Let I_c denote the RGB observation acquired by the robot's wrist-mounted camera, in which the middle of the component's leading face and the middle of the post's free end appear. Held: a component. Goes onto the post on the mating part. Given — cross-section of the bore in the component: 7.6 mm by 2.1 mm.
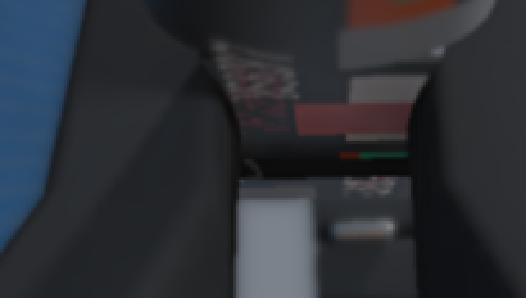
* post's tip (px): (361, 228)
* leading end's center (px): (323, 144)
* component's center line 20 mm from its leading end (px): (323, 99)
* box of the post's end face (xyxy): [331, 220, 392, 236]
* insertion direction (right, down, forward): [0.04, 0.19, 0.98]
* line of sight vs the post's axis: 6 degrees
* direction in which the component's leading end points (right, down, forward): [0.00, 0.17, 0.99]
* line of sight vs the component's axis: 8 degrees
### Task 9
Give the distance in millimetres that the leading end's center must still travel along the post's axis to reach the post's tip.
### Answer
Can't tell exactly when looking along the axis: roughly 64 to 84 mm. A look from the side would help.
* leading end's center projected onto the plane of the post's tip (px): (351, 239)
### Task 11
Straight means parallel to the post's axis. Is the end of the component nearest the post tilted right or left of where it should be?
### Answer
left
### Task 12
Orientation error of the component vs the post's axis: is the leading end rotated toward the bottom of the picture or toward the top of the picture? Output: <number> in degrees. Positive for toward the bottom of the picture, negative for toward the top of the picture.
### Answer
-1
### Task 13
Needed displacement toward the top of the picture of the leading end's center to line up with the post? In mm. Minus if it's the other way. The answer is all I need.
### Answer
+1.2
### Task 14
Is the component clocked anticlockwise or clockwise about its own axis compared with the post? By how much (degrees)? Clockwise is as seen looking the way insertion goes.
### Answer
1 degree clockwise
